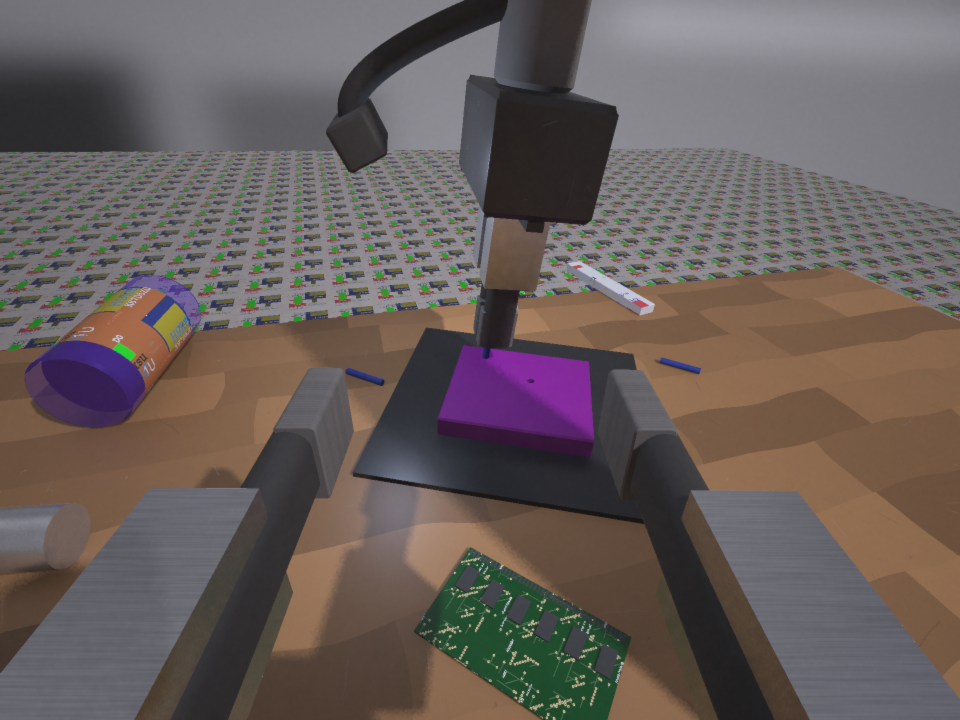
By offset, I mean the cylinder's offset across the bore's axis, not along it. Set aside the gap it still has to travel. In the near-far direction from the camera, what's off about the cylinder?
It's too far from the camera.
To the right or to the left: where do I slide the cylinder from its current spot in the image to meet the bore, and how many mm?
To the right, 35 mm
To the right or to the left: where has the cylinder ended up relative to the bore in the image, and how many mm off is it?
To the left, 35 mm
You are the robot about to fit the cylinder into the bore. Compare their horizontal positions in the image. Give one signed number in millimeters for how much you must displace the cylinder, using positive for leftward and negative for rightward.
-35 mm
